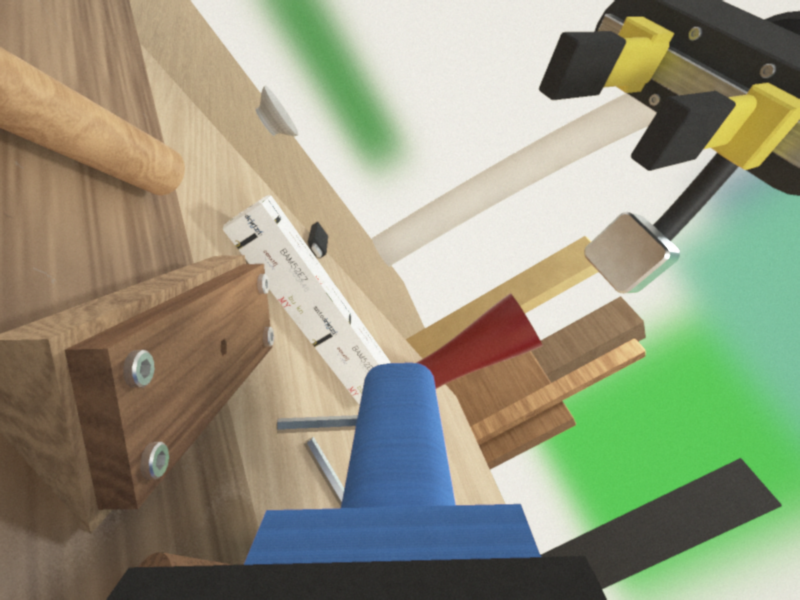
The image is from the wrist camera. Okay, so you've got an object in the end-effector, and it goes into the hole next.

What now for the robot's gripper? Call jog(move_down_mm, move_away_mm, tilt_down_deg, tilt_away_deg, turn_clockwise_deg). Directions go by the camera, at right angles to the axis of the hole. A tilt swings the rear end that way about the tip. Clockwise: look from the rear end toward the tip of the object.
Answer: jog(-19.9, -14.5, 1, -8, 0)
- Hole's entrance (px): [223, 347]
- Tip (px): [277, 425]
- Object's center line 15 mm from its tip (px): [334, 423]
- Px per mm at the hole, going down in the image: 4.1
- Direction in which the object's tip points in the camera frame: [-0.99, 0.01, -0.12]
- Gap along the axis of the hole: 0.9 cm
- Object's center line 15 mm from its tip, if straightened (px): [333, 424]
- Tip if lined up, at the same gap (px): [262, 346]
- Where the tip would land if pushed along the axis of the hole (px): [242, 426]
